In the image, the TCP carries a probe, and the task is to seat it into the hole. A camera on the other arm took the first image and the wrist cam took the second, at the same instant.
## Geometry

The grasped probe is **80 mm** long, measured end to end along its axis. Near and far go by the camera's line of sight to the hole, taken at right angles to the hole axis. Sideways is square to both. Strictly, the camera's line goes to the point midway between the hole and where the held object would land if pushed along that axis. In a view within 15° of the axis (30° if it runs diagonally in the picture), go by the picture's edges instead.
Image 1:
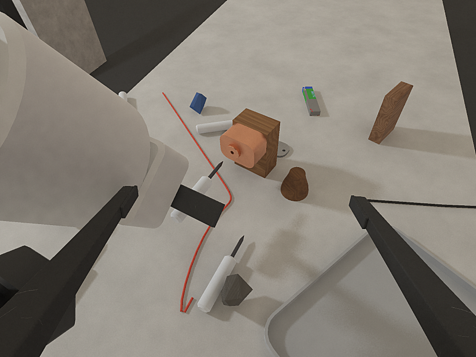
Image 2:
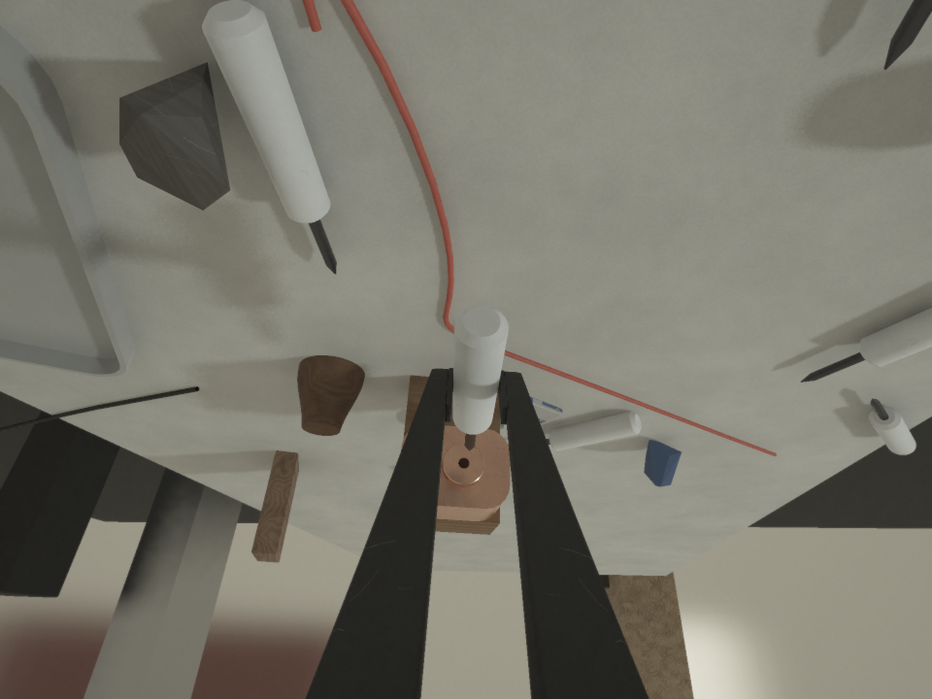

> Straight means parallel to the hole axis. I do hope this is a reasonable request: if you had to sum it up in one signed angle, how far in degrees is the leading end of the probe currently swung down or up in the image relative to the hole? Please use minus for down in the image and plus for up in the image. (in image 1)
+5.3°

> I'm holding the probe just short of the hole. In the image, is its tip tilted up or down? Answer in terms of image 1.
Up
